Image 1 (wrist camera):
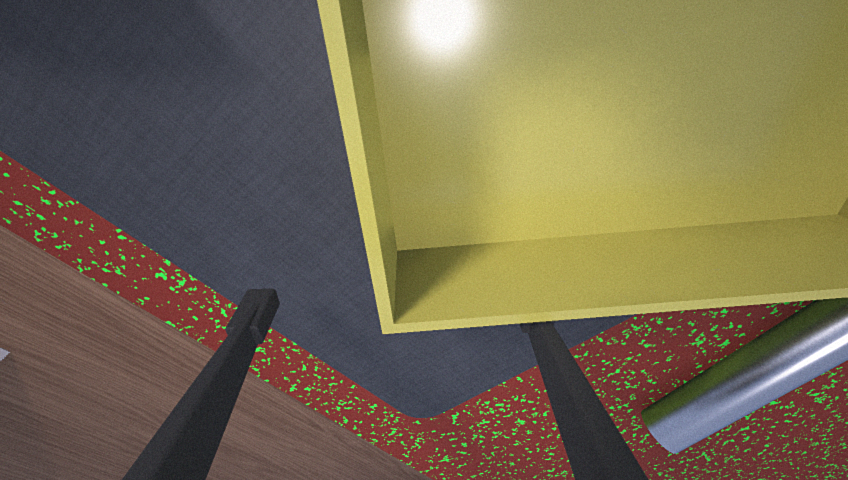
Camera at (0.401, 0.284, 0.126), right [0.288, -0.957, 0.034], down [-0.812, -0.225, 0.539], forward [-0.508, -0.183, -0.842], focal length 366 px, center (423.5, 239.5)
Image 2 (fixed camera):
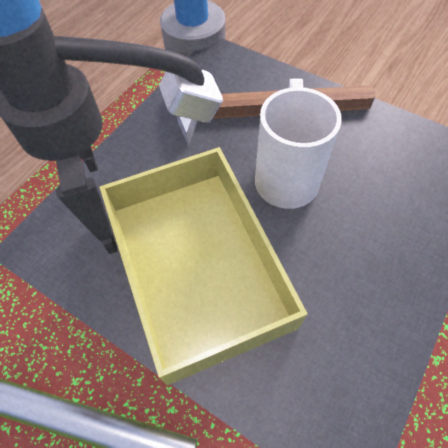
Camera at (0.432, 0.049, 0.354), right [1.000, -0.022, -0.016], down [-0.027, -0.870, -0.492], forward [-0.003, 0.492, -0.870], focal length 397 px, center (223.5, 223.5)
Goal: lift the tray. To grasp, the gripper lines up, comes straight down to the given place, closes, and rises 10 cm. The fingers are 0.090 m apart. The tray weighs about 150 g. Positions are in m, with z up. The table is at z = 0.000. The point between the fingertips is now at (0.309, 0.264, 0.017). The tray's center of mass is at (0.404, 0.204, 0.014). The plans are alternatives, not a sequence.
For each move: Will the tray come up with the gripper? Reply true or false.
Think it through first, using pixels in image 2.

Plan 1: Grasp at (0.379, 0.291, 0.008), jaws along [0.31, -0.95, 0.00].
Open fingertips: (163, 155) and (186, 221)
Their height above the table: 0.008 m
Way in: clear.
The fingers overlap it by 0.036 m from their tips.
Width at the pads: 0.003 m
Once gripped, the pads press on it head-on.
Weight: about 150 g
Center of mass: (196, 258), 0.091 m horizontally from the middle of where it's gripped
The pads can hold that.
Answer: true

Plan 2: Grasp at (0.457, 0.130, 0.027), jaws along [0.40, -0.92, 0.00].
Open fingertips: (235, 287) and (286, 388)
Their height above the table: 0.027 m
Way in: clear.
The fingers overlap it by 0.017 m from their tips.
Width at the pads: 0.003 m
Once gripped, the pads press on it head-on.
Weight: about 150 g
Center of mass: (196, 258), 0.093 m horizontally from the middle of where it's gripped
The pads can hold that.
Answer: true

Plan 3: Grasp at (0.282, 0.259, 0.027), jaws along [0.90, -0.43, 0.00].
Open fingertips: (34, 190) and (110, 221)
Their height above the table: 0.027 m
Way in: a finger hits the tray at (113, 219).
Answer: false

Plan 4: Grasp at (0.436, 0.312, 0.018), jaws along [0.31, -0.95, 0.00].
Open fingertips: (214, 133) and (242, 197)
Their height above the table: 0.018 m
Way in: a finger hits the tray at (242, 191).
Answer: false

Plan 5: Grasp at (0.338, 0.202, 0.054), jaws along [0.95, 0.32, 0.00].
Open fingertips: (62, 260) and (166, 227)
Their height above the table: 0.054 m
Way in: clear.
Between the pads: nothing. They close 0.010 m short of it.
Answer: false

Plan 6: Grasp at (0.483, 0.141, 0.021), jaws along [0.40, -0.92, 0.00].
Open fingertips: (263, 276) and (316, 372)
Their height above the table: 0.021 m
Way in: clear.
The fingers overlap it by 0.023 m from their tips.
Width at the pads: 0.004 m
Once gripped, the pads press on it head-on.
Weight: about 150 g
Center of mass: (196, 258), 0.104 m horizontally from the middle of where it's gripped
The pads can hold that.
Answer: true
